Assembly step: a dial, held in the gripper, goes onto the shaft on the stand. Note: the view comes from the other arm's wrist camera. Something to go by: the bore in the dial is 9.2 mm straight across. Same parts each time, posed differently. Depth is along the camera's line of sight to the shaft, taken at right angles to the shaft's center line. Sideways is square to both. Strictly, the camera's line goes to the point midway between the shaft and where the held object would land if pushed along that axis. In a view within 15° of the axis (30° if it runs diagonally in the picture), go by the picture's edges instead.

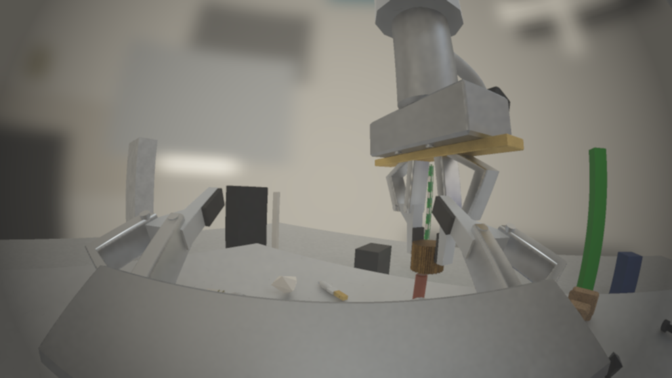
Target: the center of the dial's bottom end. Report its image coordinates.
(426, 269)
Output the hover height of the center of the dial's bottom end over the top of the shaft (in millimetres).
5.3 mm

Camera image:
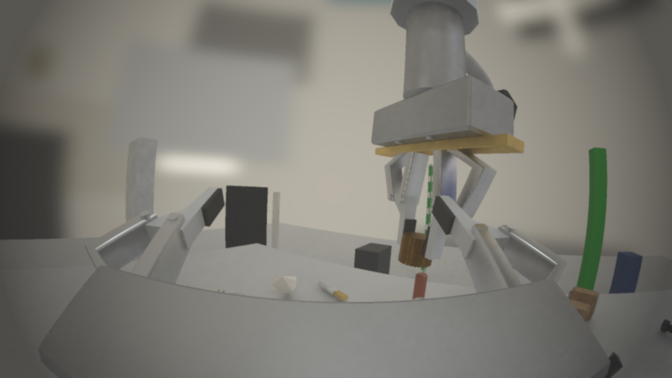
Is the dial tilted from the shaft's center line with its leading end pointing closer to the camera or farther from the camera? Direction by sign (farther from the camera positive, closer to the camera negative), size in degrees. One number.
0.9
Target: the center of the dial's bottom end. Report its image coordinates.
(414, 262)
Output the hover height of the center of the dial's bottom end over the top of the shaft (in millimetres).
9.8 mm

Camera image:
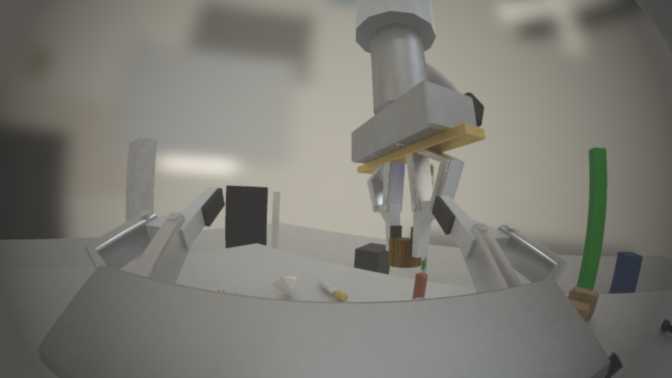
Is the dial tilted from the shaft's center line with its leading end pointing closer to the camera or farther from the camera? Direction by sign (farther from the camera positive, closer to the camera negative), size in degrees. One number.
-5.2
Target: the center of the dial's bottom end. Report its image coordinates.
(404, 264)
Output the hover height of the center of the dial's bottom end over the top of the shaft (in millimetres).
6.1 mm

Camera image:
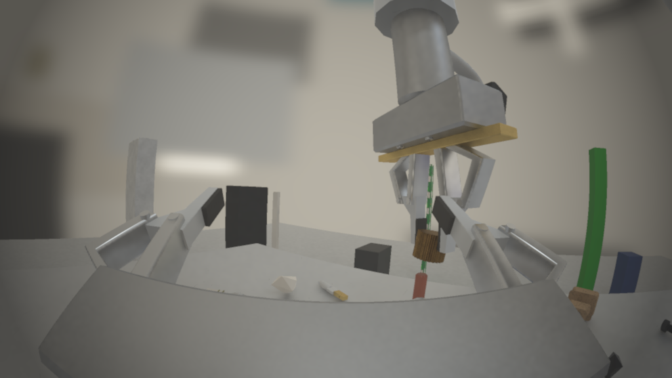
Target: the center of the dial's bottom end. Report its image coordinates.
(428, 258)
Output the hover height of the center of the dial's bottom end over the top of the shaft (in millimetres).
11.4 mm
